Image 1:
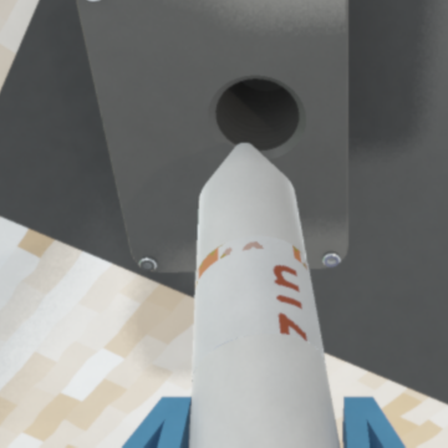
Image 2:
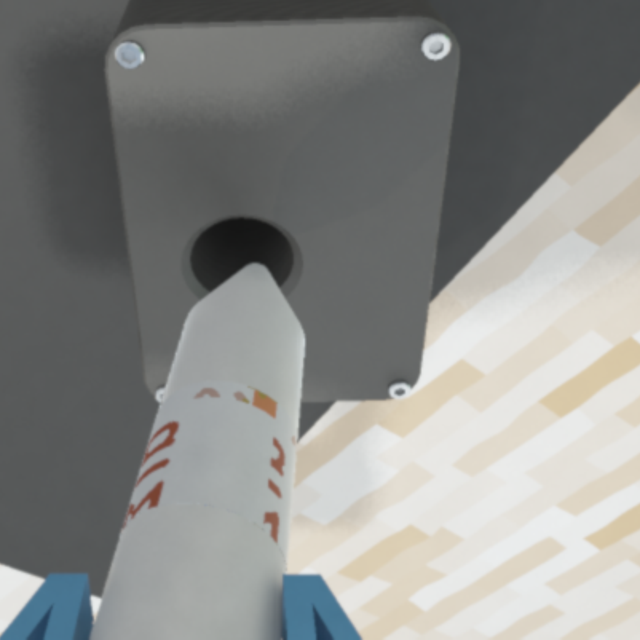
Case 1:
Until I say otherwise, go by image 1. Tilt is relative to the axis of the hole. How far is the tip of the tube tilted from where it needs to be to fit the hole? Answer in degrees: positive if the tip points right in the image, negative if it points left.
-8°
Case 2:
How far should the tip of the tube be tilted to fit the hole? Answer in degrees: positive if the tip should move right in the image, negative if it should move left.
+8°
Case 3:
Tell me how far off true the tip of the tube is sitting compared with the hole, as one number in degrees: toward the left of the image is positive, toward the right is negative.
8°
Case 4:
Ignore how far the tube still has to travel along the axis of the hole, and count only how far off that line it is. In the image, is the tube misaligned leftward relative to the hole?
Yes
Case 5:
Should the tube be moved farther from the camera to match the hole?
No
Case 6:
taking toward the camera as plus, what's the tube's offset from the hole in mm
-5.1 mm
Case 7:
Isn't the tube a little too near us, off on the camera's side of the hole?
No
